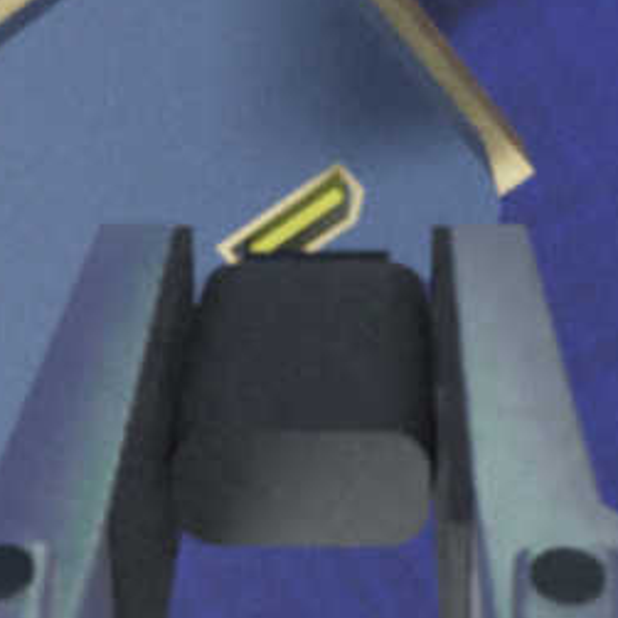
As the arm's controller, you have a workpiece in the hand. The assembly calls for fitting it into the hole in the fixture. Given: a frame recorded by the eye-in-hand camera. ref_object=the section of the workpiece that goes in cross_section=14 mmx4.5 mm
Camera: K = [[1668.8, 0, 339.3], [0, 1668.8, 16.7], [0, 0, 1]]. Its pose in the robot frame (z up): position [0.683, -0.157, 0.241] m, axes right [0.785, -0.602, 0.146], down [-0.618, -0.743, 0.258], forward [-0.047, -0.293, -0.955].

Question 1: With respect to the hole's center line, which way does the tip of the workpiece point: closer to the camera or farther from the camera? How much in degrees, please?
4° farther
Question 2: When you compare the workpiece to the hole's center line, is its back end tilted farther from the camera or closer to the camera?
Closer
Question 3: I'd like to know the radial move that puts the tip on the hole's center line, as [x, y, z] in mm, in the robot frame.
[-2.5, -0.2, -0.4]
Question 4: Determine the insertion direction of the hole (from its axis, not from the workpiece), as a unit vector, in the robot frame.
[0.14, 0.00, -0.99]
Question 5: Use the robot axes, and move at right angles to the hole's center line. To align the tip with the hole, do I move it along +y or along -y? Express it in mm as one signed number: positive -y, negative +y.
0
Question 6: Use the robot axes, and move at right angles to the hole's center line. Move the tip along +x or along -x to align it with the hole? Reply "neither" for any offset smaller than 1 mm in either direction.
-x
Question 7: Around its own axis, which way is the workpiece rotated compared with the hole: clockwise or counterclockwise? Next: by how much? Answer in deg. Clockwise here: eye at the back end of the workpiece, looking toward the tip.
37° clockwise
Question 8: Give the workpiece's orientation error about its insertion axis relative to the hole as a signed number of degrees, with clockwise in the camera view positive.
37°
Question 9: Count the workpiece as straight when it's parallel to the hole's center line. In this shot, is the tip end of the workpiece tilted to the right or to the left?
It's tilted to the right.
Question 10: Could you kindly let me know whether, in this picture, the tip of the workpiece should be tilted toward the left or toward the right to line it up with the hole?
The tip should be tilted toward the left.
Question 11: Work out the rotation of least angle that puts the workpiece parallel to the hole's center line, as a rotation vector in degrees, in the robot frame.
[5, 0, 1]
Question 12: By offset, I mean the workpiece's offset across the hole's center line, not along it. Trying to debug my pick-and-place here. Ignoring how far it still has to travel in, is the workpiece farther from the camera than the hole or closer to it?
Closer
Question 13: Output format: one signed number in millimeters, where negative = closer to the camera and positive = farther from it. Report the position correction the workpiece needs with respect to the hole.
2
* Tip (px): (318, 270)
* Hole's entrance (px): (296, 227)
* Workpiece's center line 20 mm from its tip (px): (310, 368)
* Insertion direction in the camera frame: [-0.03, -0.34, 0.94]
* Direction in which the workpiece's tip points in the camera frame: [0.02, -0.27, 0.96]
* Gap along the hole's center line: 12 mm
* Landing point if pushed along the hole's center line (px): (315, 212)
